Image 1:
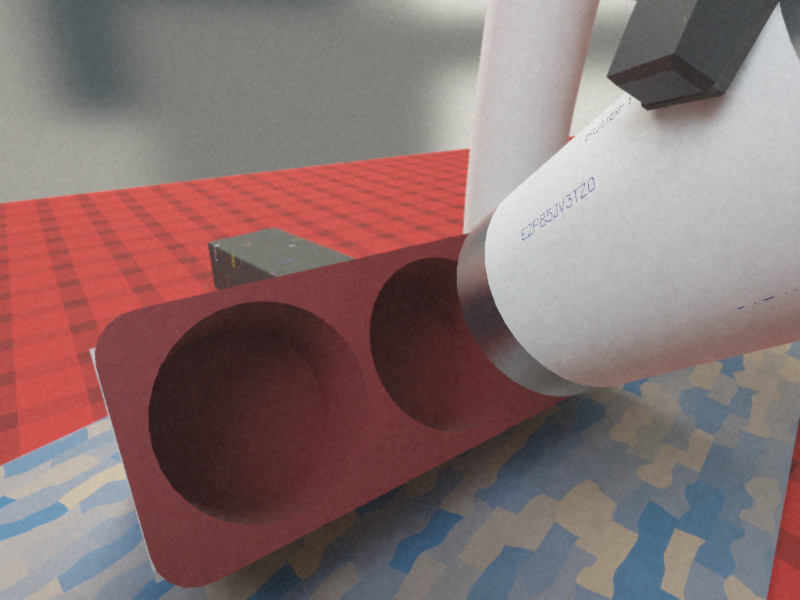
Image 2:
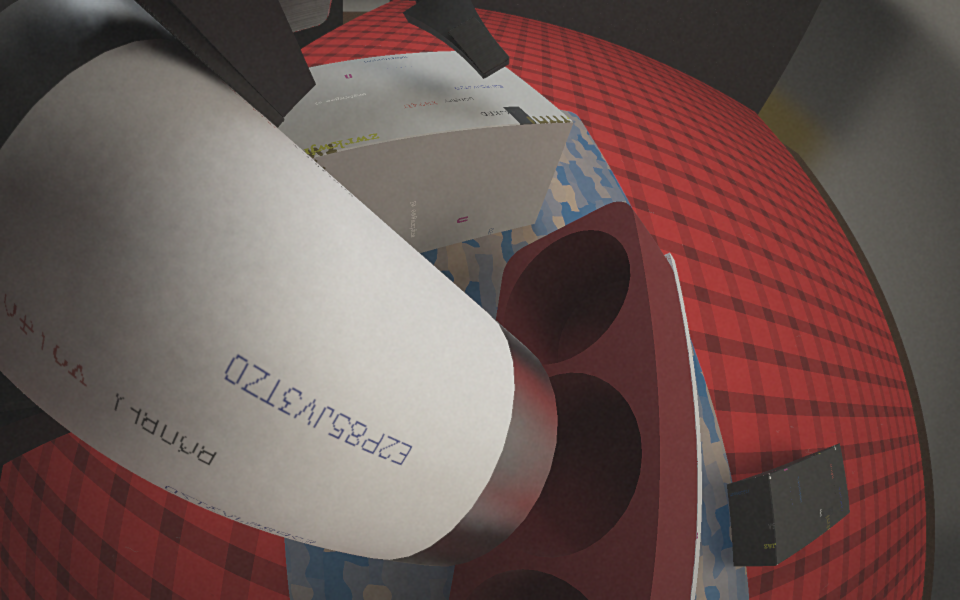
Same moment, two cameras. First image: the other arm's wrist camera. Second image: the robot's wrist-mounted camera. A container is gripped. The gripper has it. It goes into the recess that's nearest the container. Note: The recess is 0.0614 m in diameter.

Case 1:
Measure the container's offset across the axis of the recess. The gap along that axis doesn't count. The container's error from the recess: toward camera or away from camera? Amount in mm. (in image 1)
Away from camera, 4.3 mm.
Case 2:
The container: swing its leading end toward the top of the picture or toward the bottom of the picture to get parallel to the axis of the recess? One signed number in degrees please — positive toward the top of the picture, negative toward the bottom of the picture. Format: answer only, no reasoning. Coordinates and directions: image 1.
+6
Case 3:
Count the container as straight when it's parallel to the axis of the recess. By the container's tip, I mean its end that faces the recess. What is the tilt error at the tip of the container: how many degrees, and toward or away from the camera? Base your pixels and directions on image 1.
3° away from the camera
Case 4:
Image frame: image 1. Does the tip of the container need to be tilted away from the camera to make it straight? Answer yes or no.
no
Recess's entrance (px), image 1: (449, 340)
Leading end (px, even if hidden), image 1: (540, 298)
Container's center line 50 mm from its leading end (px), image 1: (695, 217)
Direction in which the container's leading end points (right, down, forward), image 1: [-0.39, 0.34, 0.86]
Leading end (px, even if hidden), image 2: (451, 444)
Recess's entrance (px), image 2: (550, 462)
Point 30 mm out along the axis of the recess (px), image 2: (483, 441)
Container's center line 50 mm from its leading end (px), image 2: (243, 331)
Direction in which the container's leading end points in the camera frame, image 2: [0.62, 0.55, 0.55]
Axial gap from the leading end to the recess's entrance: 42.8 mm
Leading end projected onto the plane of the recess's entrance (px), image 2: (557, 475)
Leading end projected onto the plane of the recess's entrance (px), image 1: (455, 328)
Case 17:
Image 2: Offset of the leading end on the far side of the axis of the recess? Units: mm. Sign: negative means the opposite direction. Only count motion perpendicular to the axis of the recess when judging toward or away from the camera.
-4.2
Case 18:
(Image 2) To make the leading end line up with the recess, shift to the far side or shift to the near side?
Far side
